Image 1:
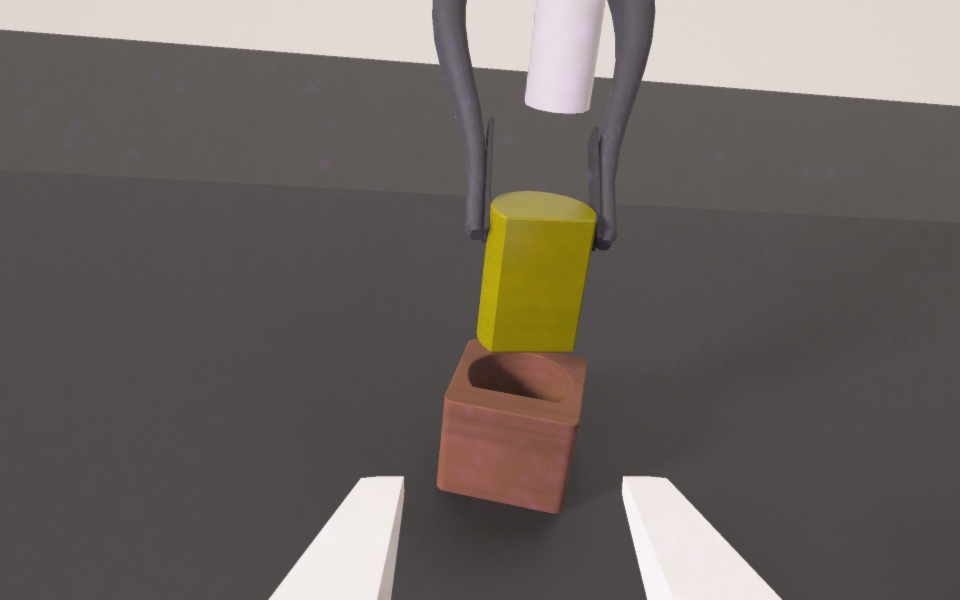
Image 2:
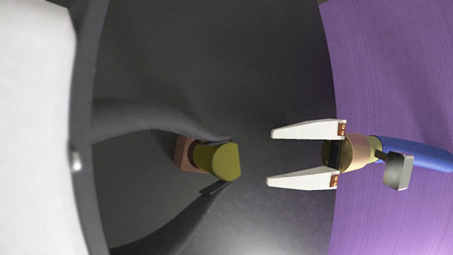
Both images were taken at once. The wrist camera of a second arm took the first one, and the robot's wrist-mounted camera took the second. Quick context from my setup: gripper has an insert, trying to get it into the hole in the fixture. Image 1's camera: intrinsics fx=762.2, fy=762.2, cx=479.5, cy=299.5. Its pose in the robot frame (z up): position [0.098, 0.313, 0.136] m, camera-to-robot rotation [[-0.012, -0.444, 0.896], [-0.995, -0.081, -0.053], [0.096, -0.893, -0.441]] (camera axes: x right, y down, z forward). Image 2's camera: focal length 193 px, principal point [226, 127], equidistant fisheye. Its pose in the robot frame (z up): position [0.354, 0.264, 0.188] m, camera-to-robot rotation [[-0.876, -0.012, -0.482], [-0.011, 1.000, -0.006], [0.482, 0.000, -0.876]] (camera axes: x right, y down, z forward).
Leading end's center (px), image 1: [525, 338]
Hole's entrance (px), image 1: [520, 377]
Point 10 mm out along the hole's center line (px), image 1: [524, 348]
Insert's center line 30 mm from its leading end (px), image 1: [539, 240]
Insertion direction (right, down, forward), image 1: [-0.10, 0.89, 0.44]
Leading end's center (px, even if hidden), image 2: [207, 155]
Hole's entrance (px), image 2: [202, 153]
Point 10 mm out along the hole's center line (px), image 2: [206, 154]
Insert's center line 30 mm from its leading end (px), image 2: [223, 160]
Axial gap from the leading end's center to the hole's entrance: 13.0 mm
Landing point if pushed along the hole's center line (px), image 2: [202, 153]
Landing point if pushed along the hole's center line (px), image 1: [520, 377]

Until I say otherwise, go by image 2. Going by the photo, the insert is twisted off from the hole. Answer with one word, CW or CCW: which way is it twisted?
CCW

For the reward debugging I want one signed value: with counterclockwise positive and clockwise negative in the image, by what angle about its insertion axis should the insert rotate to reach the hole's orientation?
-20°

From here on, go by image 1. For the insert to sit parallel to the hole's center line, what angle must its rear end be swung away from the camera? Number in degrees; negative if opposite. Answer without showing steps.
0
